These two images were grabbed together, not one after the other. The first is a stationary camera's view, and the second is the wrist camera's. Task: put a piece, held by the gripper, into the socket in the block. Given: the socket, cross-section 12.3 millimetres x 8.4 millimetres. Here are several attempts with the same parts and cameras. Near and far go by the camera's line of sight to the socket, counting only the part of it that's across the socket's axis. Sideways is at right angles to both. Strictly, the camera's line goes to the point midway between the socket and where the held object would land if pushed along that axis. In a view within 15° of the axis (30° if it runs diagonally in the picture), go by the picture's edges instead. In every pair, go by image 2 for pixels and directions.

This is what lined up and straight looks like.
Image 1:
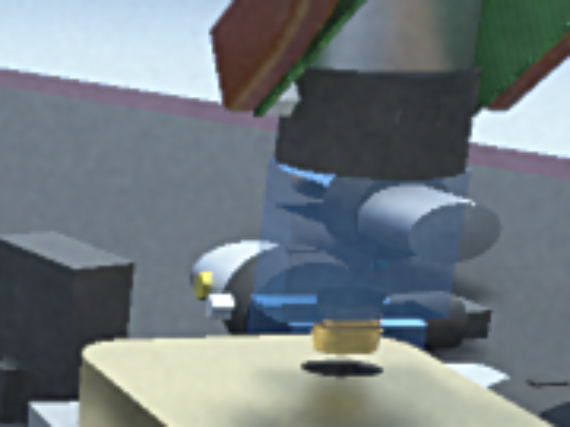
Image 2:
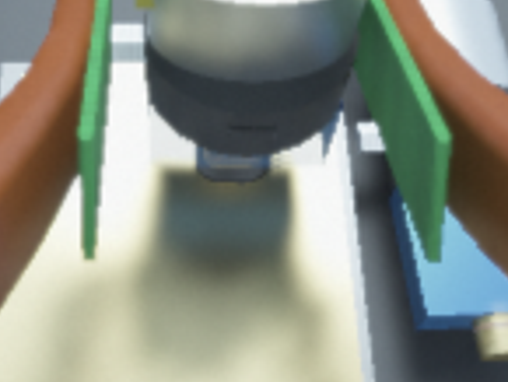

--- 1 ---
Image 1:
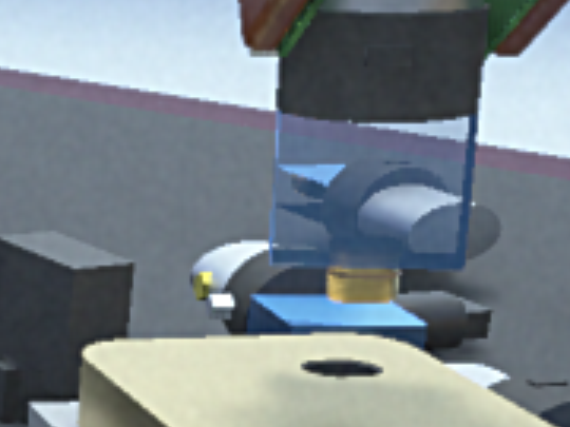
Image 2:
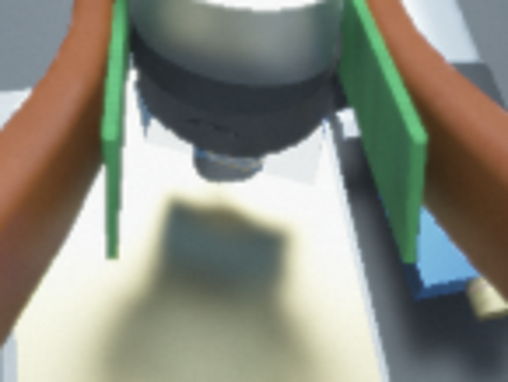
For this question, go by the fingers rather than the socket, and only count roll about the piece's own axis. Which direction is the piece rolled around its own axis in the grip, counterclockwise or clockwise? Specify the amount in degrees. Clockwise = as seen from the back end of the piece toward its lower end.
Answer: 16° clockwise
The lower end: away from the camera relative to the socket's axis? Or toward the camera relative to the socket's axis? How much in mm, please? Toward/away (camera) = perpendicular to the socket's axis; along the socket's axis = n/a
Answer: 3 mm toward
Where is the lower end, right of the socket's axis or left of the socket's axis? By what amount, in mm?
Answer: 1 mm right
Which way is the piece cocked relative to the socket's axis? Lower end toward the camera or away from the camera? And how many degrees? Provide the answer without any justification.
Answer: 1° away
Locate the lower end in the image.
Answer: [235, 147]
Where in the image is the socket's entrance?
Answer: [227, 157]

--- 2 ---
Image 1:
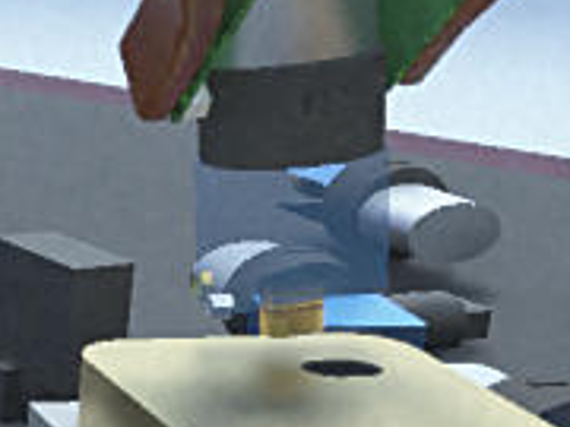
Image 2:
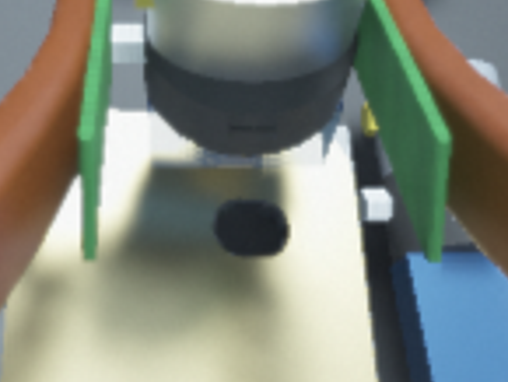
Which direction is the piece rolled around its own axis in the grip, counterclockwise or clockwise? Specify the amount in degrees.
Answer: 0°
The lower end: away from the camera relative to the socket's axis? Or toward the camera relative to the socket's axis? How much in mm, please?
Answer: 9 mm away
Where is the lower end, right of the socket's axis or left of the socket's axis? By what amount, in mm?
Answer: 9 mm left
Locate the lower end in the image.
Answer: [233, 149]
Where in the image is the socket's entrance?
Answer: [251, 227]
